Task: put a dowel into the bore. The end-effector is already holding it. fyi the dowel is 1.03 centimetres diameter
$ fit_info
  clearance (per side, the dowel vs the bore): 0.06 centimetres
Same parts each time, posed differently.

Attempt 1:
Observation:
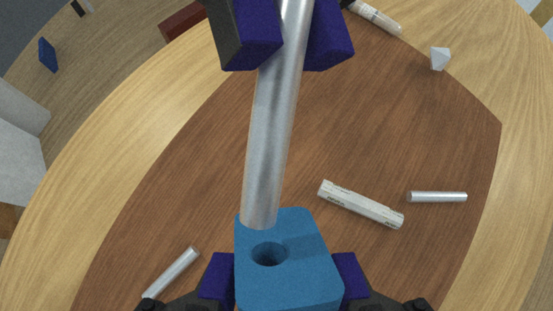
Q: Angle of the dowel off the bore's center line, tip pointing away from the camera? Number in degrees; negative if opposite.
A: -5
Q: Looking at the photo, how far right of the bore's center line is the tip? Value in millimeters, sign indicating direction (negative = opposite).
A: -2.9
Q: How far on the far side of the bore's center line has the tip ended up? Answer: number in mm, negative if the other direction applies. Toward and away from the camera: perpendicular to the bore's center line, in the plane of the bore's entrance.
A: -0.8
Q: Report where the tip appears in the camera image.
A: (257, 219)
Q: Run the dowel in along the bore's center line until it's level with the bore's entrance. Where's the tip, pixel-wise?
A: (259, 253)
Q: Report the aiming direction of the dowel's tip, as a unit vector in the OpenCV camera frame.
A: [-0.16, 0.93, 0.34]

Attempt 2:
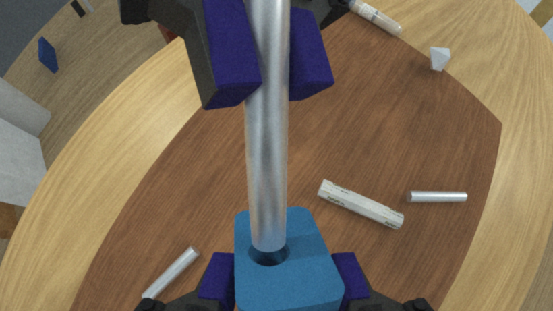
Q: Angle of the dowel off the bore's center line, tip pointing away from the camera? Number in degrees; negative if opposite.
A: 0
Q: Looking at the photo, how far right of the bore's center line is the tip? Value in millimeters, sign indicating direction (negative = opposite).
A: 0.0
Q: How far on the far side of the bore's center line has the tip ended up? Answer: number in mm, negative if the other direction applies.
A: 0.0
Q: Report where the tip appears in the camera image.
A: (268, 240)
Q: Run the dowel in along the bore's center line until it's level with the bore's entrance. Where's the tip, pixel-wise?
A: (269, 251)
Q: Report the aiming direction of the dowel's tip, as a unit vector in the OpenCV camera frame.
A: [-0.01, 0.90, 0.44]

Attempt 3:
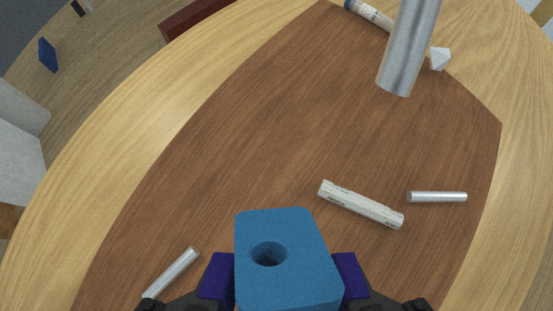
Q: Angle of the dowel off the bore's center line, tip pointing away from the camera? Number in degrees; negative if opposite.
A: 15
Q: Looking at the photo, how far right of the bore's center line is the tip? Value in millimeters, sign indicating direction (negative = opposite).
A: 31.1
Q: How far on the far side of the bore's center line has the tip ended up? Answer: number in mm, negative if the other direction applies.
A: 14.0
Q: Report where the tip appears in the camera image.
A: (392, 88)
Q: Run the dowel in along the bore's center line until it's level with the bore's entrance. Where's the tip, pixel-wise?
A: (365, 236)
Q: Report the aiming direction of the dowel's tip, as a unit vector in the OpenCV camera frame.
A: [-0.15, 0.72, 0.68]

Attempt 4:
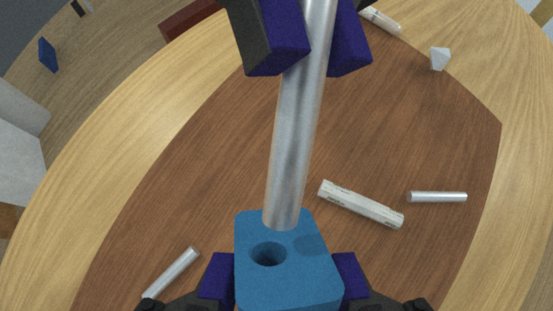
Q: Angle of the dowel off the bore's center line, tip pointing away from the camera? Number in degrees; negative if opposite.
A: -2
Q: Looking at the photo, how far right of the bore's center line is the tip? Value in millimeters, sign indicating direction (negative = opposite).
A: 3.3
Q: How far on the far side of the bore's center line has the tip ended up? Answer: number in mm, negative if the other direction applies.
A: 0.7
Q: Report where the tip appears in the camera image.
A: (279, 220)
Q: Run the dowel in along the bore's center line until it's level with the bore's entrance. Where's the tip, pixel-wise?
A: (279, 249)
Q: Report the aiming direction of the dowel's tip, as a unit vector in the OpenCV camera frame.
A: [-0.15, 0.91, 0.40]

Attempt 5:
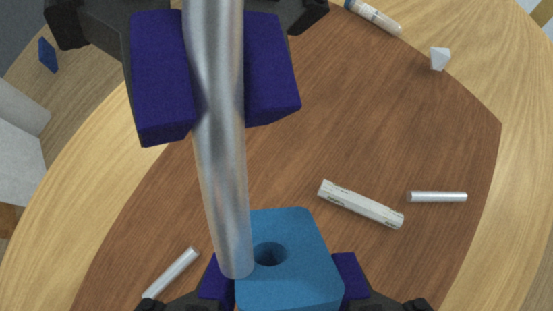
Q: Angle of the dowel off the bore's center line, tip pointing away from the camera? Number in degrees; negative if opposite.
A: 7
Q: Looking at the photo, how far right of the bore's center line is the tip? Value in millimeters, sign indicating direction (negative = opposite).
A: -10.2
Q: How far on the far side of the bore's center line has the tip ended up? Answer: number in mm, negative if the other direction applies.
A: -5.7
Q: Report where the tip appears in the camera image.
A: (236, 264)
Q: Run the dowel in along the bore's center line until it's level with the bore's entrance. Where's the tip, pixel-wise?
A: (237, 267)
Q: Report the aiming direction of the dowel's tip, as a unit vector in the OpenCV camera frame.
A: [-0.03, 0.84, 0.54]
